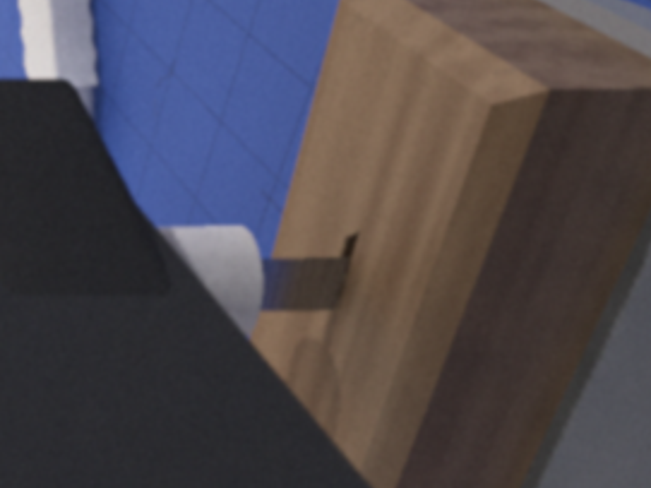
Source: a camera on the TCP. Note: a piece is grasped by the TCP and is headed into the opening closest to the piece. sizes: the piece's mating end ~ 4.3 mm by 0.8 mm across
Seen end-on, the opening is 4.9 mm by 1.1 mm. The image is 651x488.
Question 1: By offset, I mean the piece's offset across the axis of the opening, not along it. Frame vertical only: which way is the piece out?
Toward the bottom
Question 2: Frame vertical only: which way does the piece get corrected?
Toward the top
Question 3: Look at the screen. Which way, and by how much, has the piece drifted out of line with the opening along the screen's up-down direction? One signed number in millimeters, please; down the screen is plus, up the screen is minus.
+1.3 mm
